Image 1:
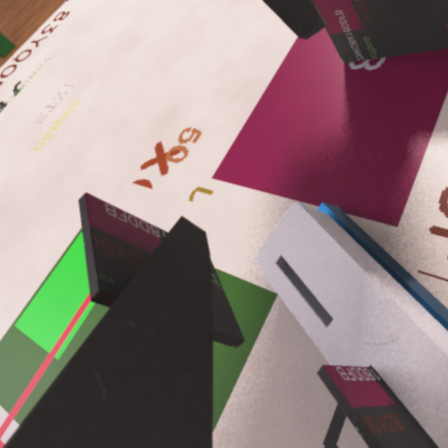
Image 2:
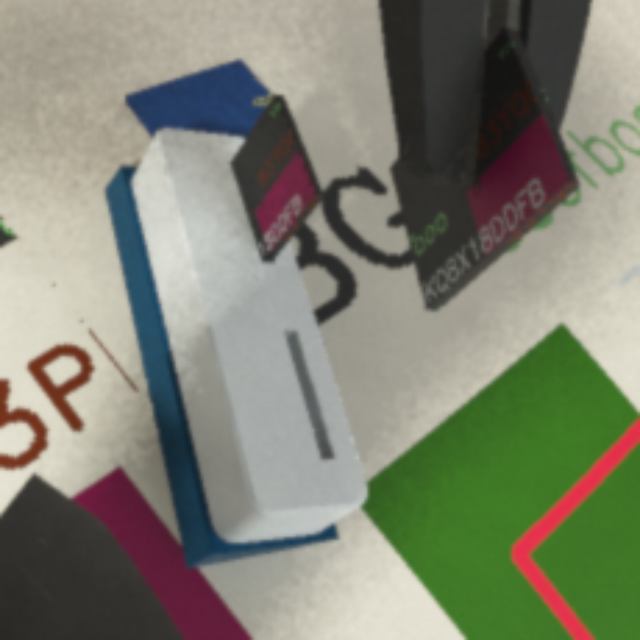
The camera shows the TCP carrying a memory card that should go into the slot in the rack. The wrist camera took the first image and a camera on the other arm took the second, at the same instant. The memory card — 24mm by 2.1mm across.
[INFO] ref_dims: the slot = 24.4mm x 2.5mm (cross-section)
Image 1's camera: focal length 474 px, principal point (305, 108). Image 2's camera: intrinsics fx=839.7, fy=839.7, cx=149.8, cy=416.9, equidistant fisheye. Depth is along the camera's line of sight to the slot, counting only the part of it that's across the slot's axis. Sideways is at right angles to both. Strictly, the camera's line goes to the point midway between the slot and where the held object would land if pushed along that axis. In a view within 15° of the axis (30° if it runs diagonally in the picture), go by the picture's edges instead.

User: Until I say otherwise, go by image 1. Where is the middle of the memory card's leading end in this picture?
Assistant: (221, 295)

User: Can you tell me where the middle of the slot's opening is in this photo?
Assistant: (302, 288)

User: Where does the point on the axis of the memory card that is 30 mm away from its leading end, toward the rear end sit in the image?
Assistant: (97, 244)

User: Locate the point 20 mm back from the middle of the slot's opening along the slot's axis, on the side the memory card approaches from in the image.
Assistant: (251, 277)

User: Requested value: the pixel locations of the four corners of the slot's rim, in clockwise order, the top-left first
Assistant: (281, 255), (332, 319), (326, 327), (276, 262)

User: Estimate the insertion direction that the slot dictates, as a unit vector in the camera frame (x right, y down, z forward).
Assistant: [0.59, 0.41, 0.70]

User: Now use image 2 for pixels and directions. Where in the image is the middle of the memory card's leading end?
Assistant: (412, 237)

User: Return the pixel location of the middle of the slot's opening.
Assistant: (308, 391)

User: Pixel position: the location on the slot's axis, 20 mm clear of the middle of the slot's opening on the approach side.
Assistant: (373, 331)

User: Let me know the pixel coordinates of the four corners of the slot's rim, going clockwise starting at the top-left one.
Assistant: (283, 328), (295, 329), (334, 458), (322, 458)

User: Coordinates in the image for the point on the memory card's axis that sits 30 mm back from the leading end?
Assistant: (532, 110)

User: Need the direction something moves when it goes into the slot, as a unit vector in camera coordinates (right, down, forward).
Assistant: [-0.34, 0.43, 0.84]

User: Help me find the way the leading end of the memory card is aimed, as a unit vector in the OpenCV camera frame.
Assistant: [-0.25, 0.34, 0.91]

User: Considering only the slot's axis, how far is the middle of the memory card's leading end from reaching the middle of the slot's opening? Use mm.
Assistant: 34 mm

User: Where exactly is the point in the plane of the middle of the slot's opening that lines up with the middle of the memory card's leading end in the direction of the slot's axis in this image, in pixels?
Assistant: (301, 351)

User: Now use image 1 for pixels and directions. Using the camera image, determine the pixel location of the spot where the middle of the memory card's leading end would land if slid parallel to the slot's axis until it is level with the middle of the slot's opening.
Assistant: (317, 313)

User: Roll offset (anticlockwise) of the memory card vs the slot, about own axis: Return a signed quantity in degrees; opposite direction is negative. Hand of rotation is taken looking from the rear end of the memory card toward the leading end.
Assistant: -5

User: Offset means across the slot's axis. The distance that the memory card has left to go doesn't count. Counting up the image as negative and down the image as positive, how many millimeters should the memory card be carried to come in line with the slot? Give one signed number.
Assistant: -5 mm

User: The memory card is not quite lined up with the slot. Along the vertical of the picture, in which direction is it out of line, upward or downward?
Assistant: Downward

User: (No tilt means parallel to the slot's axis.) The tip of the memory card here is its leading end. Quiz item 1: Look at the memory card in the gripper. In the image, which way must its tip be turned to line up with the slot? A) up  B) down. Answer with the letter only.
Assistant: A

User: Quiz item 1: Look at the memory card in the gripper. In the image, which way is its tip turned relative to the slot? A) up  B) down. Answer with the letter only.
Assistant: B

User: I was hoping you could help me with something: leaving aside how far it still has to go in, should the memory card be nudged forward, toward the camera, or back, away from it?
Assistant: back

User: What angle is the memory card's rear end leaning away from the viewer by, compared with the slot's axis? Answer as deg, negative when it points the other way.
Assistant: 1
